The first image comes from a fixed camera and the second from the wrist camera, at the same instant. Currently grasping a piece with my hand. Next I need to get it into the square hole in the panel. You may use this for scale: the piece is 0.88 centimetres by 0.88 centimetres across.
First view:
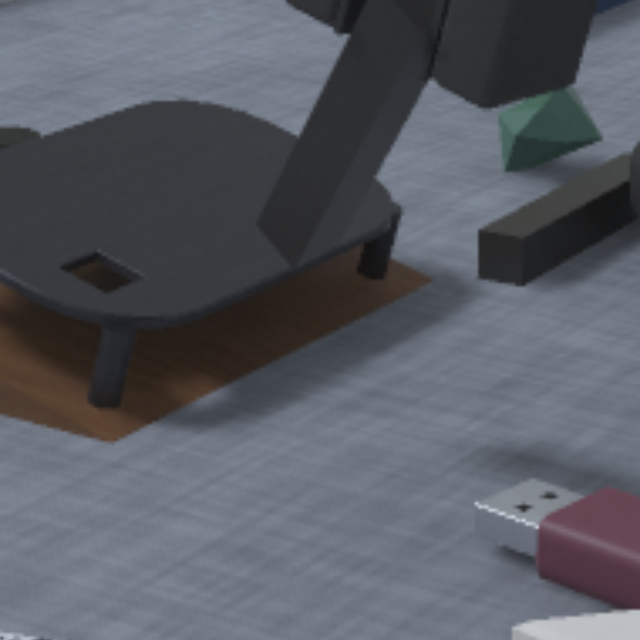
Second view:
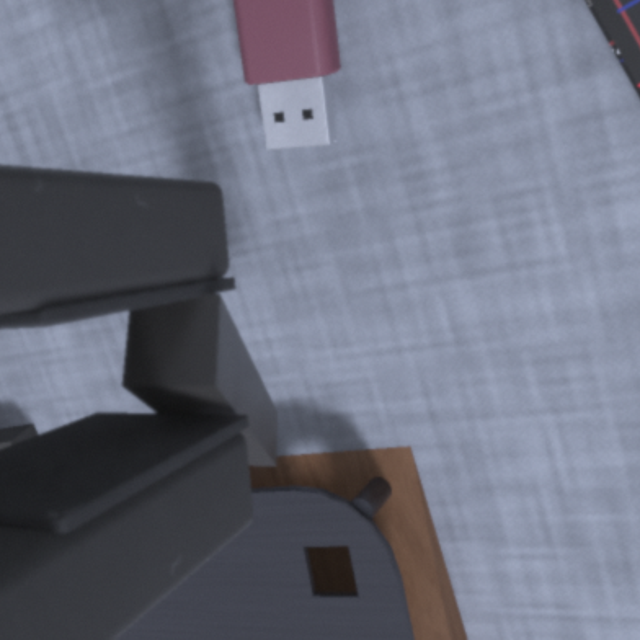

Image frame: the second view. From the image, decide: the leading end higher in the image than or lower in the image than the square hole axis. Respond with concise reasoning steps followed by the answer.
Leading end at (250, 438), square hole at (329, 571)
Gap along the axis ≈ 21.2 mm
Pushed straight in, it lands at (299, 407)
Its miss has a component of 158.1 px up in the image
Scale that way ≈ 5.18 px/mm
Offset = 158.1 / 5.18 = 30.5 mm
=> higher
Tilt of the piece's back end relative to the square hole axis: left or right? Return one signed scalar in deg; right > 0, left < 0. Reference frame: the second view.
17
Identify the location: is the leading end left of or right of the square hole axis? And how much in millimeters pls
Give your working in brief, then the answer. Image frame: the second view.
Leading end at (250, 438), square hole at (329, 571)
Gap along the axis ≈ 21.2 mm
Pushed straight in, it lands at (299, 407)
Its miss has a component of 31.3 px left
Scale that way ≈ 4.98 px/mm
Offset = 31.3 / 4.98 = 6.3 mm
=> 6.3 mm left
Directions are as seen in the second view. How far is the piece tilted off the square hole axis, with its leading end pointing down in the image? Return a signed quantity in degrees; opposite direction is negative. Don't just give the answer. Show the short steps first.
Leading end at (250, 438)
50 mm back along its center line: (190, 362)
If it were straight, that would be at (39, 568)
The difference has a component of 205.4 px up in the image
At about 9.46 px/mm, that's 205.4 / 9.46 = 21.7 mm
Its back end leans asin(21.7 / 50) = 26° that way, so its leading end points down in the image
=> 26
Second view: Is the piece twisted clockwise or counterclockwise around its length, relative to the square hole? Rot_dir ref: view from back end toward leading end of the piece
clockwise
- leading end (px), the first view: (297, 233)
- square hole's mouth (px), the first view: (102, 271)
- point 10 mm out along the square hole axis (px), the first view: (115, 212)
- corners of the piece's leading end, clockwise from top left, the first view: (255, 224), (301, 196), (339, 242), (294, 270)
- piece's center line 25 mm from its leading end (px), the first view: (347, 138)
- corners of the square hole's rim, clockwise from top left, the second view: (302, 547), (347, 546), (357, 596), (312, 595)
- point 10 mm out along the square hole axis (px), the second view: (310, 596)
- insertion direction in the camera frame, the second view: [0.45, -0.03, 0.89]
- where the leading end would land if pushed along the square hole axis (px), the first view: (265, 362)
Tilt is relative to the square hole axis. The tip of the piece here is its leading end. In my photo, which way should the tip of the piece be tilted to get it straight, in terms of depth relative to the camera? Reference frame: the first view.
Toward the camera
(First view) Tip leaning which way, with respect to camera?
Away from the camera.
